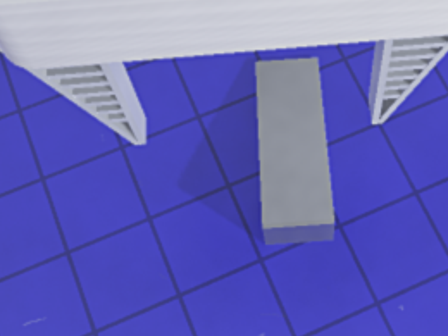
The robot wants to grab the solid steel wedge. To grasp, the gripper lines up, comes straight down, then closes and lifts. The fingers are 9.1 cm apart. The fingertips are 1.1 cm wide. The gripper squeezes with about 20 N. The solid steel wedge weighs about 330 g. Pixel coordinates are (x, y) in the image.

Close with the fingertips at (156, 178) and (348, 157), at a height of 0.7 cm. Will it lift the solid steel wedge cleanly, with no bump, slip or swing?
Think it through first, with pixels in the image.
Way in: clear.
The fingers overlap it by 1.1 cm from their tips.
Width at the pads: 3.1 cm
Once gripped, the pads press on it head-on.
Weight: about 330 g
Center of mass: (294, 165), 0.2 cm horizontally from the middle of where it's gripped
The pads can hold that.
Answer: Yes.
